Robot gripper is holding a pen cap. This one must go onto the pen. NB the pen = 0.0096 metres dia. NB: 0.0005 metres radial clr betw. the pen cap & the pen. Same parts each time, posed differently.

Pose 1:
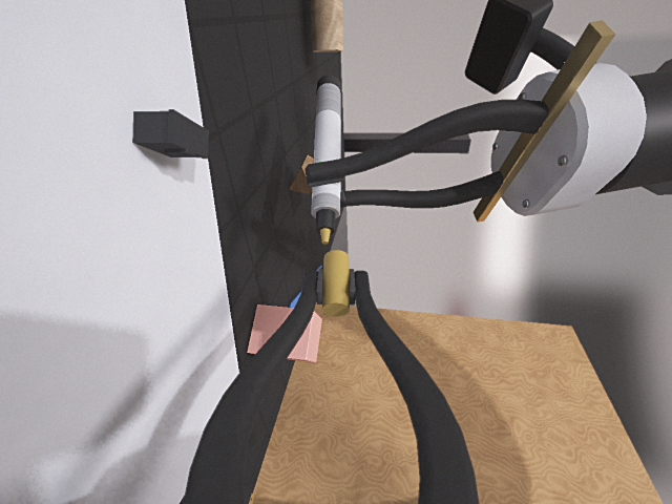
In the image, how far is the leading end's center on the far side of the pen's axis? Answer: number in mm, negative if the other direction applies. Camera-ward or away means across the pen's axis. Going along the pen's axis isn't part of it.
11.8
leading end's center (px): (336, 257)
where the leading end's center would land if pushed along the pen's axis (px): (336, 253)
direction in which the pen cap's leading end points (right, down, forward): [0.01, -0.78, 0.63]

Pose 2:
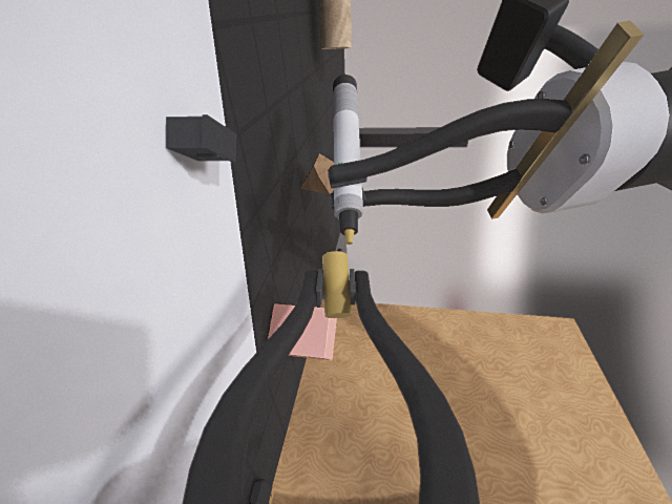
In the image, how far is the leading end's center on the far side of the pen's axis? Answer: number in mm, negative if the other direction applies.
7.7
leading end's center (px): (334, 255)
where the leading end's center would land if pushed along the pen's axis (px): (334, 250)
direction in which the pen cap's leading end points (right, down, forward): [-0.06, -0.92, 0.38]

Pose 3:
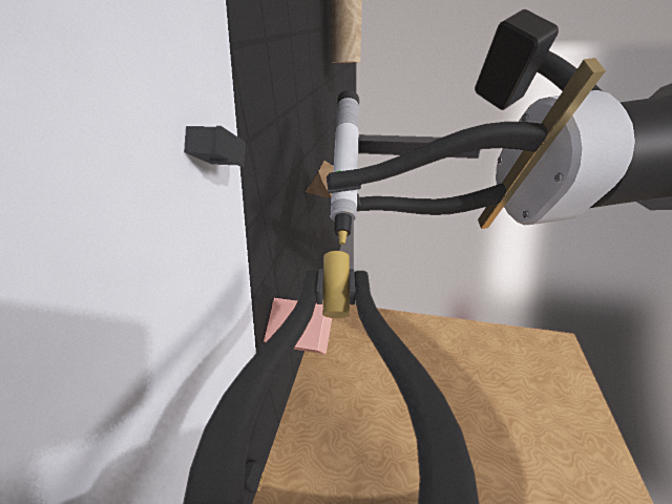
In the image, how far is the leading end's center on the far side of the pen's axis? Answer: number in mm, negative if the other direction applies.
-6.4
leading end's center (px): (336, 256)
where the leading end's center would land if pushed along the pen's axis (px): (337, 237)
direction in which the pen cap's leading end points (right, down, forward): [0.01, -0.90, 0.44]

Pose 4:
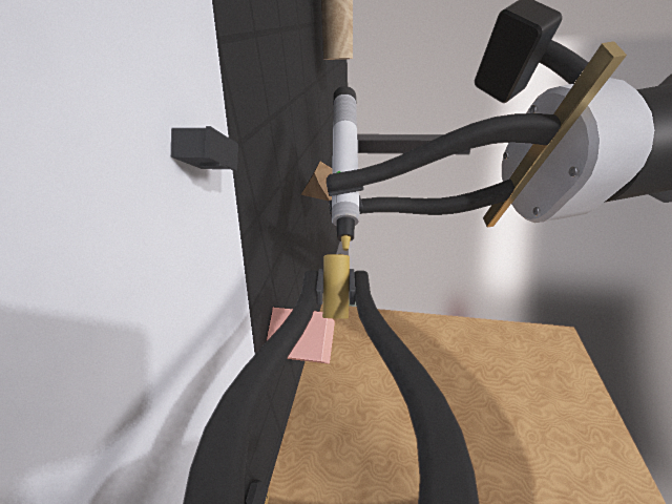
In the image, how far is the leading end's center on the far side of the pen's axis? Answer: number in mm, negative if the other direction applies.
-0.5
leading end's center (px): (336, 255)
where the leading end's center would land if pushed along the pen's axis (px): (336, 249)
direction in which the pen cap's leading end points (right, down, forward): [0.02, -0.99, 0.12]

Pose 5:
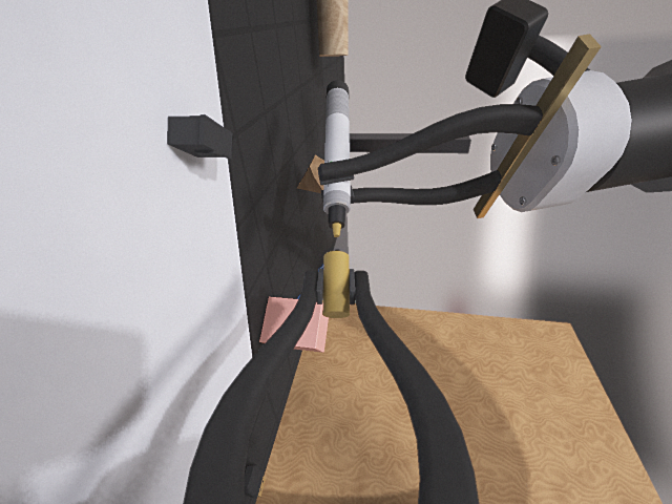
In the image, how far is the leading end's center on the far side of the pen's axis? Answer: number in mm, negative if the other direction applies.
0.0
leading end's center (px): (336, 256)
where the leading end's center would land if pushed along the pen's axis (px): (336, 236)
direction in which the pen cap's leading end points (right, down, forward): [0.01, -0.90, 0.44]
